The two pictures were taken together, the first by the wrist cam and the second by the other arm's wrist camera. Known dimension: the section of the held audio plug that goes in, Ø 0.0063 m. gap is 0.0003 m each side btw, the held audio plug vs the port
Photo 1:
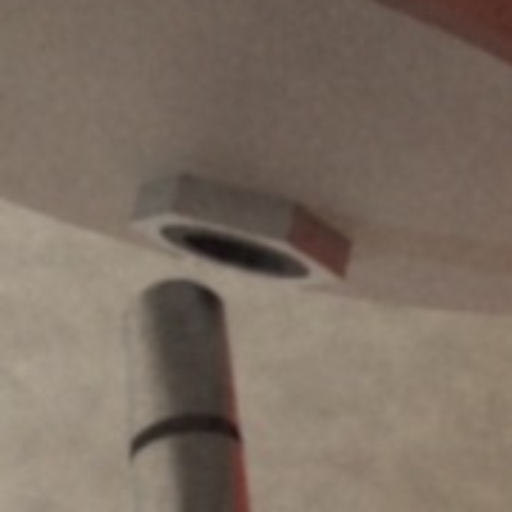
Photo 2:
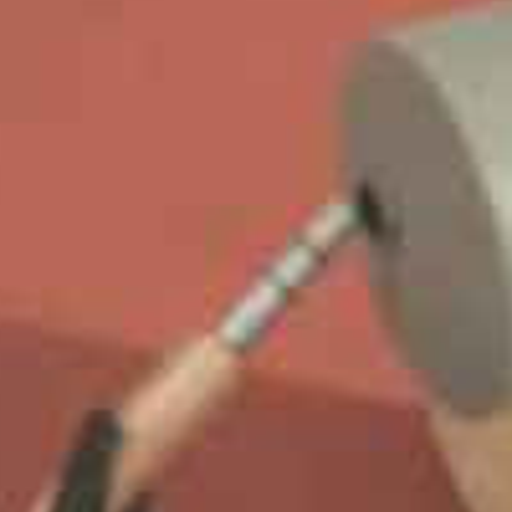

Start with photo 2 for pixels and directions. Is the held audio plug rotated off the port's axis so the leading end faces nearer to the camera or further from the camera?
nearer

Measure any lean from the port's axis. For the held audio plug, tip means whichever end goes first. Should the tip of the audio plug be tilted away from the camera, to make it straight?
Yes

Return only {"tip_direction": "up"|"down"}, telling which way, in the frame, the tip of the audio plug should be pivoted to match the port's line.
{"tip_direction": "down"}

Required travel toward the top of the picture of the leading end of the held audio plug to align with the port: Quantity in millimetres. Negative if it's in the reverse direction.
-1.3

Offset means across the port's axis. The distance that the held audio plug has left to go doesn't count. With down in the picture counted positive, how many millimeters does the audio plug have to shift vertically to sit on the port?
1.3 mm

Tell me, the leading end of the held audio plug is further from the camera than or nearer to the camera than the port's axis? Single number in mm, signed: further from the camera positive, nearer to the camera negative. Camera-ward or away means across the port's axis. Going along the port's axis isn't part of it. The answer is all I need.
-2.7
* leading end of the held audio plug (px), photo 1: x=172, y=299
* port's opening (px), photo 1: x=234, y=252
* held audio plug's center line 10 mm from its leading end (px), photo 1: x=187, y=462
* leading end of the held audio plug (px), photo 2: x=351, y=207
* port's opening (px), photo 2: x=369, y=210
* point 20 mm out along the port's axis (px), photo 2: x=253, y=243
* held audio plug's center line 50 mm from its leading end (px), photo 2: x=135, y=443
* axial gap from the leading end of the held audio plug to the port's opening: 3.8 mm
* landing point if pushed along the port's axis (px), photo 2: x=372, y=201
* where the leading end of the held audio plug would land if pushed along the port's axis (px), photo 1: x=189, y=238
